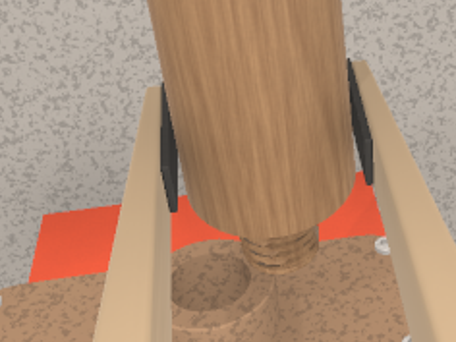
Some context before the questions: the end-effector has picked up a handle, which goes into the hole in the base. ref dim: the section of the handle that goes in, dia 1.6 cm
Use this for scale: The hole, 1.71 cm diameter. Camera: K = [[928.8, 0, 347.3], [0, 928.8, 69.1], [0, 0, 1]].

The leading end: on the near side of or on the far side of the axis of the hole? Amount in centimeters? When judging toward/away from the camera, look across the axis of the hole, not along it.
0.03 cm to the far side

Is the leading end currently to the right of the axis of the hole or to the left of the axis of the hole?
Right

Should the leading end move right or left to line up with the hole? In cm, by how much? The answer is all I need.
1.54 cm left

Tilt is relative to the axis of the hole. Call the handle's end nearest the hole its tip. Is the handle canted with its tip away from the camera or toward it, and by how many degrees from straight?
Tip away from the camera, 7°

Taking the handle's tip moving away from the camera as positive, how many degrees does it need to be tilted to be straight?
-7°
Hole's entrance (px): [209, 281]
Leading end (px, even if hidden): [281, 246]
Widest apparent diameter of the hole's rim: 86 px
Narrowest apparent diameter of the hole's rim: 56 px
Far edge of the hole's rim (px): [206, 253]
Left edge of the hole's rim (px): [166, 288]
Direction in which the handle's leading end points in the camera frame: [0.06, 0.80, 0.60]
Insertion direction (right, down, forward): [0.06, 0.87, 0.50]
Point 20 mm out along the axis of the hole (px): [194, 202]
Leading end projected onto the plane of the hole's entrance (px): [283, 266]
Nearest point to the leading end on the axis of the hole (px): [205, 260]
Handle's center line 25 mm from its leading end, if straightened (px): [268, 144]
